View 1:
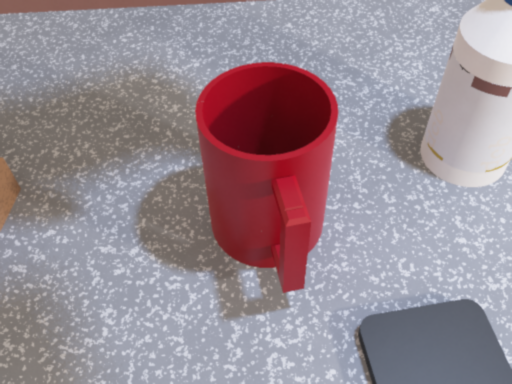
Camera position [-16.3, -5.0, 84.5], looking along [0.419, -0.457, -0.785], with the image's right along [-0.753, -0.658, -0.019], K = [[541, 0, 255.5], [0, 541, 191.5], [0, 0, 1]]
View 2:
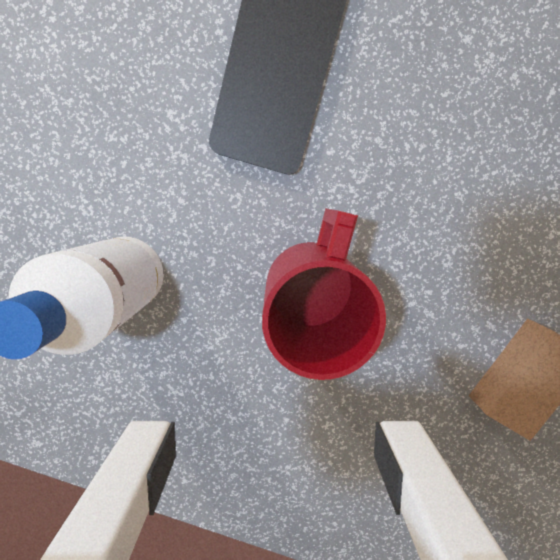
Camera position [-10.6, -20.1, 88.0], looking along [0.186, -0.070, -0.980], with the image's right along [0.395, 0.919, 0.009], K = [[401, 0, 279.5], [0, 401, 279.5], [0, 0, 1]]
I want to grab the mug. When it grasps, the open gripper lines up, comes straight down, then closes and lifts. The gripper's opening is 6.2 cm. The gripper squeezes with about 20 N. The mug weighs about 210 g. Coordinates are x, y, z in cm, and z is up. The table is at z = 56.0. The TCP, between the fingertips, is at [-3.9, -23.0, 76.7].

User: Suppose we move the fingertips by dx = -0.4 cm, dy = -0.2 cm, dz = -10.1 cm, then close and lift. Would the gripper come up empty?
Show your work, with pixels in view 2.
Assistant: Open fingertips: [213, 327] and [324, 327]
Their height above the table: 10.7 cm
Way in: clear.
Between the pads: nothing. They close 0.9 cm short of it.
Answer: Yes
